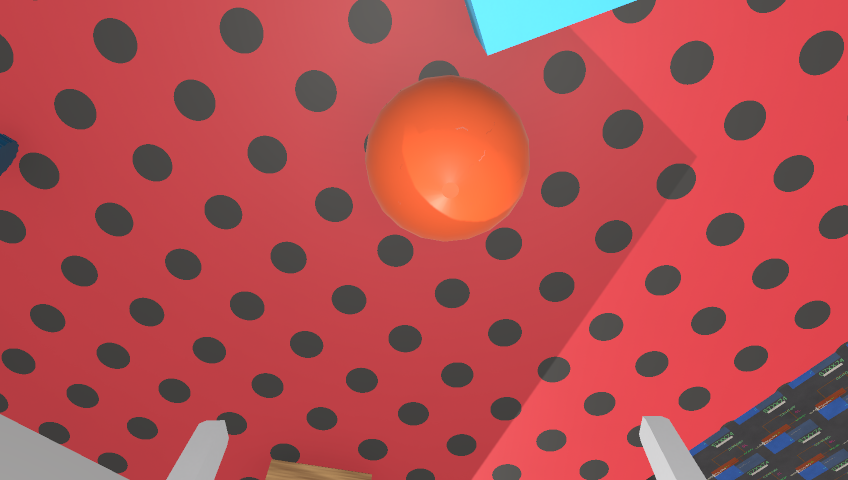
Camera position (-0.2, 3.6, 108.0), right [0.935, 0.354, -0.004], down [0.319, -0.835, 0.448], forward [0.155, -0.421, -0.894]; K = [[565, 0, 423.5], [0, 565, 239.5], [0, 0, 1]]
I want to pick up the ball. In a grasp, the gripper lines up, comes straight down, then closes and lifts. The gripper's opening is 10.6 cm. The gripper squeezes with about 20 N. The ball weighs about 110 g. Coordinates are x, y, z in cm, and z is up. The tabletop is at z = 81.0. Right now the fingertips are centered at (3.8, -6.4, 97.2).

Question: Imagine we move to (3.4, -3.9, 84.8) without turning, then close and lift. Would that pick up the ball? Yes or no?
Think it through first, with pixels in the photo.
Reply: Open fingertips: (320, 174) and (565, 170)
Their height above the table: 3.8 cm
Way in: clear.
The fingers overlap it by 3.3 cm from their tips.
Width at the pads: 6.9 cm
Once gripped, the pads press on it about 10° from head-on.
Weight: about 110 g
Center of mass: (447, 160), 0.5 cm horizontally from the middle of where it's gripped
The pads can hold that.
Answer: Yes
